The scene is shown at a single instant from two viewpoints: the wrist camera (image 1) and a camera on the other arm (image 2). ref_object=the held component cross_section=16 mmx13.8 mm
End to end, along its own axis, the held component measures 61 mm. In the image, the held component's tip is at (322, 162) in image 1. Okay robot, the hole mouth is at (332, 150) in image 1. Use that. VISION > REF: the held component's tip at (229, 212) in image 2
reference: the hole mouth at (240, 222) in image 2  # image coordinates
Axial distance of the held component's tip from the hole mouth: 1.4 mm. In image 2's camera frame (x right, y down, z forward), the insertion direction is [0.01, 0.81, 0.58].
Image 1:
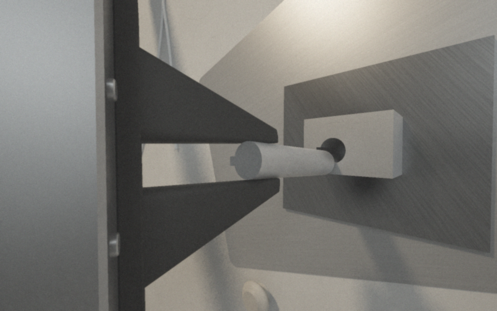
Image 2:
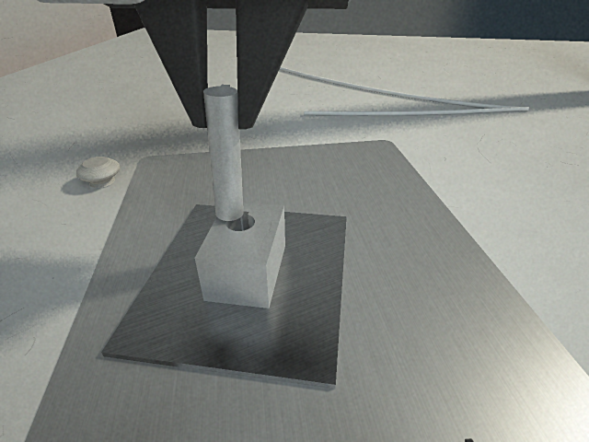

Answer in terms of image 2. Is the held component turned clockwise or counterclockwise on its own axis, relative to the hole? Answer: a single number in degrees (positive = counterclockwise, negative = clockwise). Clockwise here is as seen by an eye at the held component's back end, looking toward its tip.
+3.4
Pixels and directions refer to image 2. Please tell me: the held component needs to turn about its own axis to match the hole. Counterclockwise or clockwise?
Clockwise
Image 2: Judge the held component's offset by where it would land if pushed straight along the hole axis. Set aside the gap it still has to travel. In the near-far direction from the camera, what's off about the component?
It's too far from the camera.
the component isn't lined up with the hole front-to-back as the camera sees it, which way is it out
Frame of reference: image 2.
back, away from the camera
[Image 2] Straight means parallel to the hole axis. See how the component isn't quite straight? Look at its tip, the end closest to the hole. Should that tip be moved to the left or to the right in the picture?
Right
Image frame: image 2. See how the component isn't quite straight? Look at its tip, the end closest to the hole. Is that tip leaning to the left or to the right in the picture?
Left
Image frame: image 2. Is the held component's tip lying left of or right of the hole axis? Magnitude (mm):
5 mm left
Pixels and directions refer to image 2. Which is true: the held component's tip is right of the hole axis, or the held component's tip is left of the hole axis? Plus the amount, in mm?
5 mm left
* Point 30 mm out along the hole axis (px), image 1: (305, 149)
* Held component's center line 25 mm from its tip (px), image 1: (299, 162)
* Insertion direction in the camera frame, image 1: [0.68, 0.00, 0.73]
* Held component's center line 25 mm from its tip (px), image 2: (226, 168)
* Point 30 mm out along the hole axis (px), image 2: (234, 168)
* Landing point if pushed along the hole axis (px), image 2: (229, 215)
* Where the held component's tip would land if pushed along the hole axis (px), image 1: (323, 162)
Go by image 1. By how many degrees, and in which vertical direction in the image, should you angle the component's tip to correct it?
2.5° up
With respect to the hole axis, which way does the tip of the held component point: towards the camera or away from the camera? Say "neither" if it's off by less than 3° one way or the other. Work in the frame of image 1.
neither
